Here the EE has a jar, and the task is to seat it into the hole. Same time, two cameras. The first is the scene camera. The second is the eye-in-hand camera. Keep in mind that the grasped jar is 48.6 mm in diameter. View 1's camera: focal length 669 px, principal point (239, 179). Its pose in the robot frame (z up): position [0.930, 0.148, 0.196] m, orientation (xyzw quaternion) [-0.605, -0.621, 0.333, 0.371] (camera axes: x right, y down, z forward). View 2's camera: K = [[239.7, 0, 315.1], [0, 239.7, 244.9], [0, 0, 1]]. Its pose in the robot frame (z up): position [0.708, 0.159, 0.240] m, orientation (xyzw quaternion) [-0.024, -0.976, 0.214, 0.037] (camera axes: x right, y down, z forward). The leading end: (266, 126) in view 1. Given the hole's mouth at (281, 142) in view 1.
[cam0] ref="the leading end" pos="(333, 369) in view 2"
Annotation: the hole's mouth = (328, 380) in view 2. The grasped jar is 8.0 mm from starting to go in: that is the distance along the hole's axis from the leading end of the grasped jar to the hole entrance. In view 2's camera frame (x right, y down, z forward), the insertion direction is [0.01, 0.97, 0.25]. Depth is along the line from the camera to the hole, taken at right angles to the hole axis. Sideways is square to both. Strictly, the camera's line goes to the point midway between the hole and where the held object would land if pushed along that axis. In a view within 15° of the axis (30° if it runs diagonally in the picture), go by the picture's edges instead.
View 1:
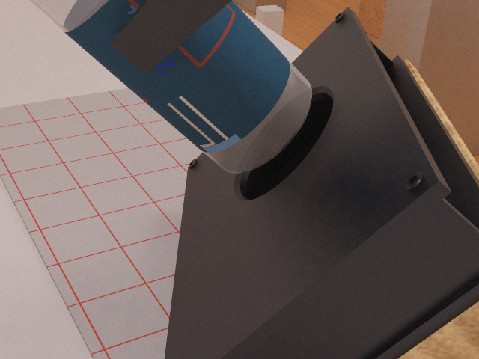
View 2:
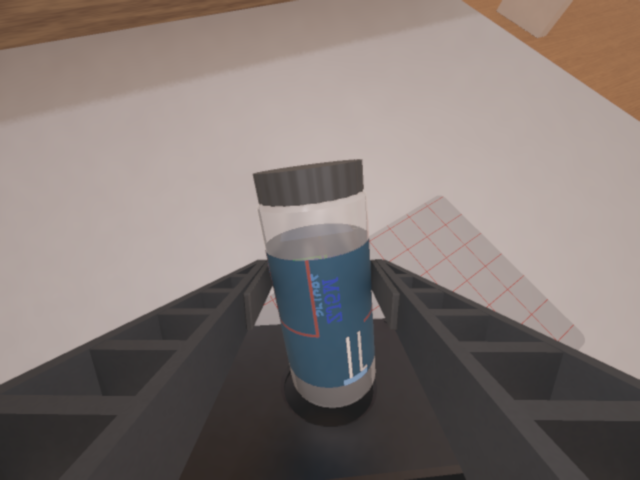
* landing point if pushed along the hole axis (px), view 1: (281, 138)
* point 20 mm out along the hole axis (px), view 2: (328, 352)
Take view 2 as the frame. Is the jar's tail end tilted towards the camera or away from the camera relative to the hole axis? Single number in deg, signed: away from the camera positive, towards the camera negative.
-6.8
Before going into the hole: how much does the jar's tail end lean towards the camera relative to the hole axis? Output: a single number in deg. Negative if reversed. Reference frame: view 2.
6.8
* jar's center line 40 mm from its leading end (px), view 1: (197, 60)
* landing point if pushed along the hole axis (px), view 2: (333, 380)
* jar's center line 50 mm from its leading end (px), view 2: (324, 297)
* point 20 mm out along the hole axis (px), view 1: (244, 111)
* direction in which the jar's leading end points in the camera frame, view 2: [0.12, 0.93, 0.35]
